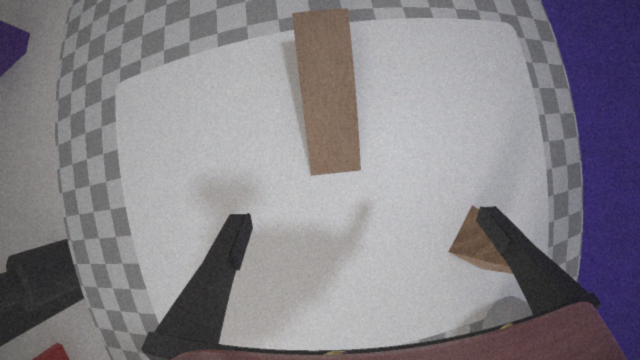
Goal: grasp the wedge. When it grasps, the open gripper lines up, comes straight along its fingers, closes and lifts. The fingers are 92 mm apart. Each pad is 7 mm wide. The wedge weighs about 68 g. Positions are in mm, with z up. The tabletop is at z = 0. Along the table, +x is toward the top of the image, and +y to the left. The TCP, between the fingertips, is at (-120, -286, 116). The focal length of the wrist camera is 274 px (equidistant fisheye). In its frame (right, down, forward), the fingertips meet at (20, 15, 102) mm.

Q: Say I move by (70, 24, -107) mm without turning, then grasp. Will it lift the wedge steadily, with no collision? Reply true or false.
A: true

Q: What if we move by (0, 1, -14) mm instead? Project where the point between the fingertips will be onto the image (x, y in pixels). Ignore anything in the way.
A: (364, 212)

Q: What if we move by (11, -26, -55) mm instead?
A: (399, 182)
